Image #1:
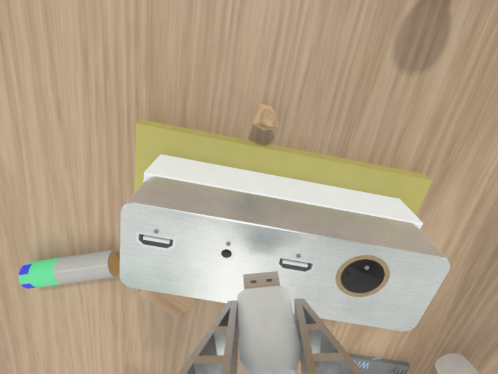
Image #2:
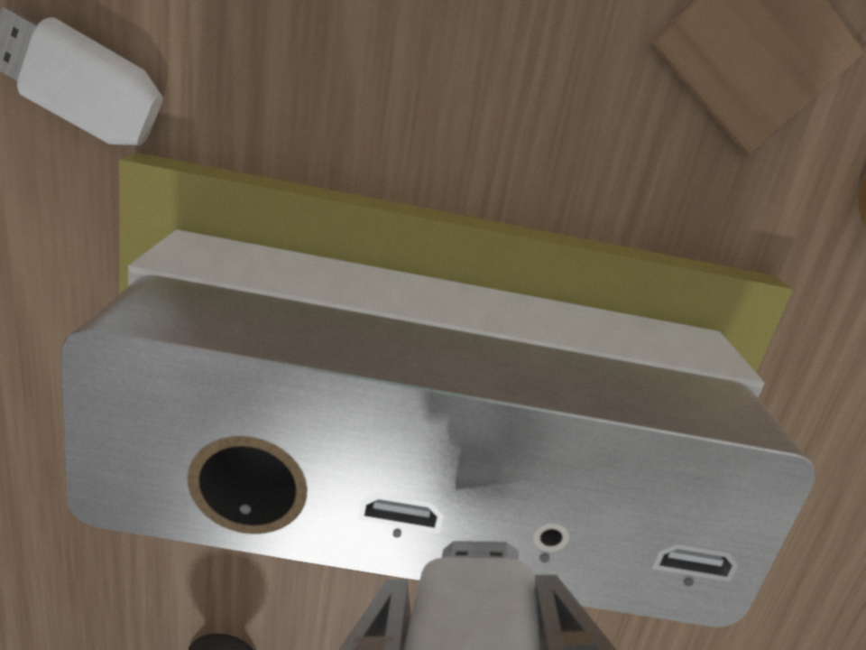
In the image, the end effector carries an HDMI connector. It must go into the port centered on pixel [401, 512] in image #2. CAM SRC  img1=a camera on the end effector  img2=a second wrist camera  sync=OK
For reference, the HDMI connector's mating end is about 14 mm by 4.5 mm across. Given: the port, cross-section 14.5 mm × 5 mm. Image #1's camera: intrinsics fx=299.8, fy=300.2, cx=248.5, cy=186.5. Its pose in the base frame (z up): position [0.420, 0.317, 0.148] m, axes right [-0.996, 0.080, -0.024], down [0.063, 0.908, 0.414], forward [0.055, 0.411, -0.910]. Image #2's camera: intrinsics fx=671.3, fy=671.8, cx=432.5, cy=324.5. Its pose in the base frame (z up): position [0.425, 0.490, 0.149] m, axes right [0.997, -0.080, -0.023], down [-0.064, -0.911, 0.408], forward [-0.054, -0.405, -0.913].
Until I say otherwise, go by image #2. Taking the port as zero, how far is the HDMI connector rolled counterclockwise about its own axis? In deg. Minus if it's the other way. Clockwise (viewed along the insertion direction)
14.4
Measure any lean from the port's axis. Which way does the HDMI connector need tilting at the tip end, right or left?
Left
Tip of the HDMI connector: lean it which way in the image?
Left
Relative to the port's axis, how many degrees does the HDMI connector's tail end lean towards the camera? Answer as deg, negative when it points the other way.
9.4
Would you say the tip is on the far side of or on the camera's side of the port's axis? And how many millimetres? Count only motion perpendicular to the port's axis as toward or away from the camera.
far side, 1.2 mm
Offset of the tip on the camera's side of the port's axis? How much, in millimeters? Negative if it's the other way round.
-1.2
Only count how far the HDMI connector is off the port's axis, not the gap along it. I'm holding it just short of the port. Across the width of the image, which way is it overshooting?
To the right.
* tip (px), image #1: (260, 276)
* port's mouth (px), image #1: (295, 265)
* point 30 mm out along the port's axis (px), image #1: (305, 322)
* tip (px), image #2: (480, 551)
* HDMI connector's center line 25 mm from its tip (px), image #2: (472, 646)
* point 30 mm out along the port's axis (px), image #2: (388, 639)
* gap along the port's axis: 8.8 mm
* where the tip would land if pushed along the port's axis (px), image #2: (478, 519)
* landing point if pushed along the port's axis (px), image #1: (260, 262)
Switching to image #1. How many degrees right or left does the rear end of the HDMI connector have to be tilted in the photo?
4.2° left.
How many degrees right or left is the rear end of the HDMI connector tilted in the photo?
4.2° right.
